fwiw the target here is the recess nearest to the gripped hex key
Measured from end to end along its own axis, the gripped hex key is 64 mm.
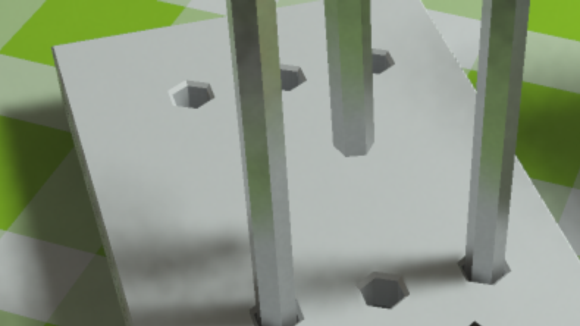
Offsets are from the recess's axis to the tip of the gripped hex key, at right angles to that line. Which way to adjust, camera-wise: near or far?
Near.
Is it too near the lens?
No
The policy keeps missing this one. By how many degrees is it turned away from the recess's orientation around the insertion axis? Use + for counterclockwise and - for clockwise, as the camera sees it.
19°
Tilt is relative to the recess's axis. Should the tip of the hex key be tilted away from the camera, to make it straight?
No
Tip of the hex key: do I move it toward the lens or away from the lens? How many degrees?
Toward the lens, 5°
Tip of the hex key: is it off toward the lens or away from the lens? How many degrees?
Away from the lens, 5°
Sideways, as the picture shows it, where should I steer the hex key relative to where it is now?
Further right
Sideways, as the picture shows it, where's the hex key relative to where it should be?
Too far left
